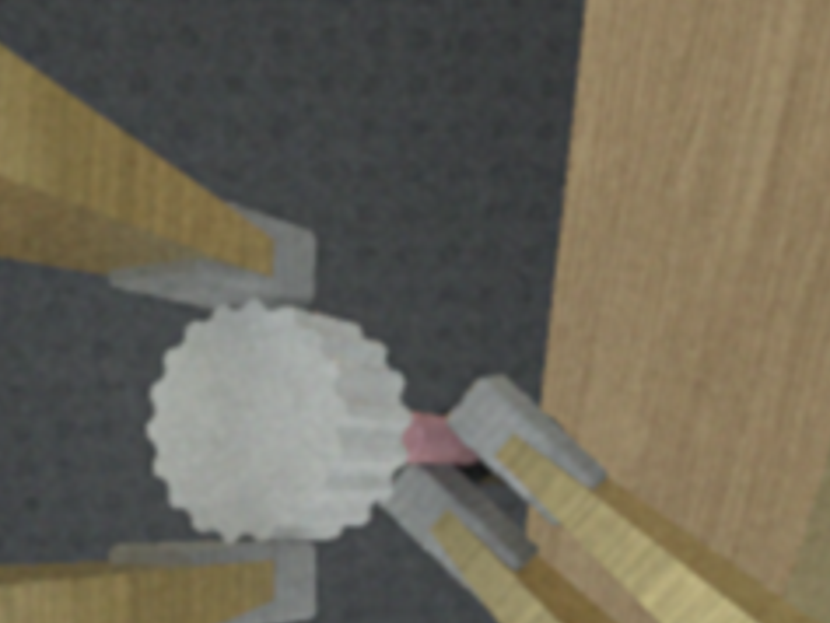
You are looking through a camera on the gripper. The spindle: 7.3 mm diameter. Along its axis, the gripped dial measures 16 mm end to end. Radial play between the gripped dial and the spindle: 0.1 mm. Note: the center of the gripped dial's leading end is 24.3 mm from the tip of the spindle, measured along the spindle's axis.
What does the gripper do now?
It's lined up and straight, so guide it straight on.
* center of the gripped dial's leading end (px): (311,427)
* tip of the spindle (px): (400,436)
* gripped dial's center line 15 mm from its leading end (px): (244,421)
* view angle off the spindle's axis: 28°
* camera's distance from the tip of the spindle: 17.8 cm
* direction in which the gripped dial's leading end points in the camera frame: [0.39, 0.04, 0.92]
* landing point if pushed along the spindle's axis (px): (400,436)
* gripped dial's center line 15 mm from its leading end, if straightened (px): (244,421)
